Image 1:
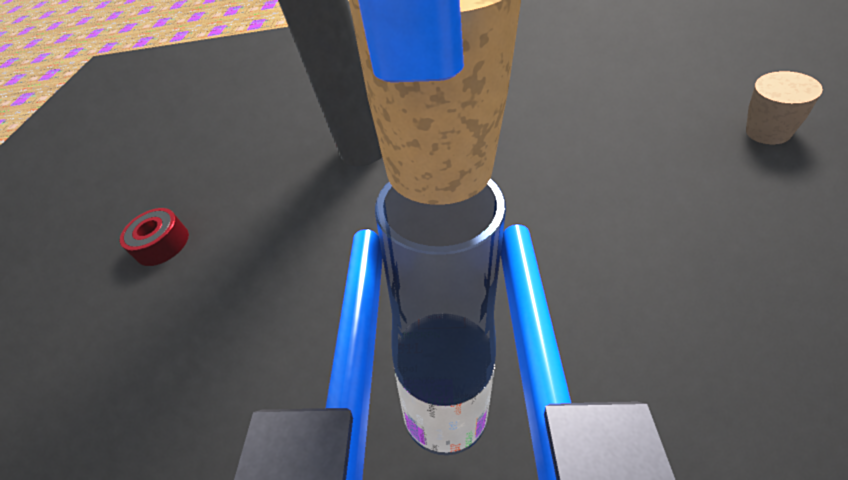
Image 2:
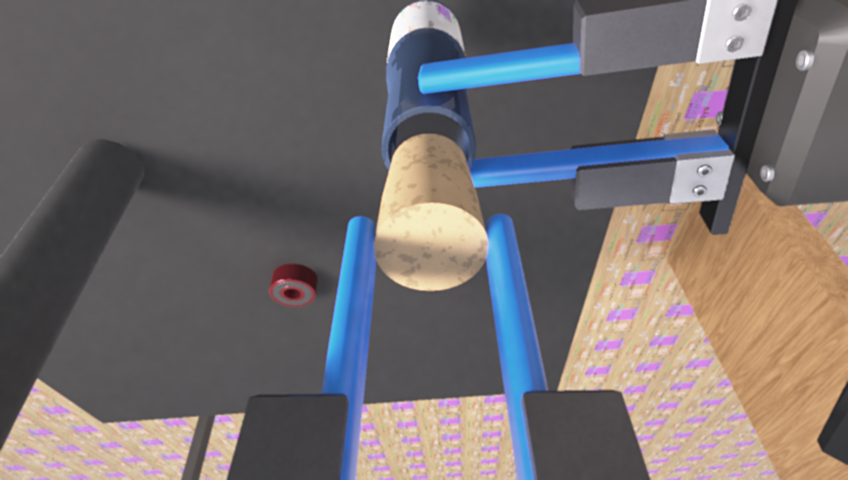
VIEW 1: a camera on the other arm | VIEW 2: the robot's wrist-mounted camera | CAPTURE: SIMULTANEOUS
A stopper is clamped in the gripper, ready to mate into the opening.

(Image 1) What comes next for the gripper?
It's lined up and straight, so guide it straight in.
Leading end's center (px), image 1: (439, 168)
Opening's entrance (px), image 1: (439, 203)
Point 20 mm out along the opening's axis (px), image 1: (438, 132)
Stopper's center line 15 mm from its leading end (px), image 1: (437, 107)
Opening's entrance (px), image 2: (428, 151)
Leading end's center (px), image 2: (428, 167)
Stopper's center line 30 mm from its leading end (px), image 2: (430, 228)
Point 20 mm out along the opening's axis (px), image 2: (429, 184)
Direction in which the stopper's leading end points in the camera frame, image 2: [-0.01, -0.63, 0.77]
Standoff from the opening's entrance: 0.011 m
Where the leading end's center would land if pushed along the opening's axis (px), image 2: (428, 151)
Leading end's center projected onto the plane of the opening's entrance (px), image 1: (440, 203)
